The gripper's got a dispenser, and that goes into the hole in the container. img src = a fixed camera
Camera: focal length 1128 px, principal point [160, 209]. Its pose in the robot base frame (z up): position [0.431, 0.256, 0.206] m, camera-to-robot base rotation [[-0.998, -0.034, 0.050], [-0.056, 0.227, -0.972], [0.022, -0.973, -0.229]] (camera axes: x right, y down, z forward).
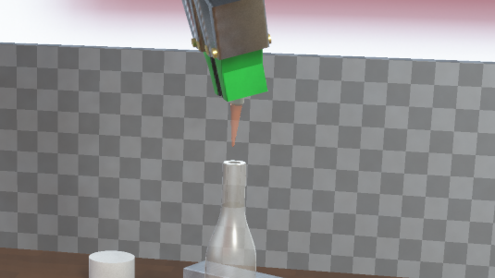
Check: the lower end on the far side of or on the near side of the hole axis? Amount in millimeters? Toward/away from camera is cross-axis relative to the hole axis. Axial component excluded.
Hard to tell from this view: probably between 6 mm to the near side and 5 mm to the far side. I'd look again from closer, or from another side.
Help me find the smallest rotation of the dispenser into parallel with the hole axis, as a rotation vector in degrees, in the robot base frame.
[1, 2, 0]
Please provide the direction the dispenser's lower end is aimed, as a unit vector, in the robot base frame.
[0.04, -0.02, -1.00]
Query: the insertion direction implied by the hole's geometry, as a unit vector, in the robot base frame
[0.00, 0.00, -1.00]
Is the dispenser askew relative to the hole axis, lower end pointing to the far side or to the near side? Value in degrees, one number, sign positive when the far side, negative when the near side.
1.2
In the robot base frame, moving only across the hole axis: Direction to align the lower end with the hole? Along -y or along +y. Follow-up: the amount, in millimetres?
Hard to tell from this view: somewhere between 5 mm -y and 6 mm +y. A closer look or another angle would help.
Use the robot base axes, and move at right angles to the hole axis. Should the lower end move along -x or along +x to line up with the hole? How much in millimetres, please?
-x, 1 mm
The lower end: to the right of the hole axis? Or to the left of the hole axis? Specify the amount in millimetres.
Left, 1 mm
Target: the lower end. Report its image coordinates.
[232, 146]
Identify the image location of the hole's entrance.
[234, 162]
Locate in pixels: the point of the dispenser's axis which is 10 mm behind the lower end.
[234, 125]
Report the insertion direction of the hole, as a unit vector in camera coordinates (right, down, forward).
[-0.02, 0.97, 0.23]
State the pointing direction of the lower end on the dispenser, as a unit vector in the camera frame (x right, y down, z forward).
[-0.06, 0.97, 0.25]
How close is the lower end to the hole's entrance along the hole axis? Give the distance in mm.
8 mm
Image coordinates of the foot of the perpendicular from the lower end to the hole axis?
[235, 146]
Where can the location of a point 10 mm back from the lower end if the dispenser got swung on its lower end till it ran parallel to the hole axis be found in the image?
[233, 125]
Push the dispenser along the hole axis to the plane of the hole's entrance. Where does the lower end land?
[232, 162]
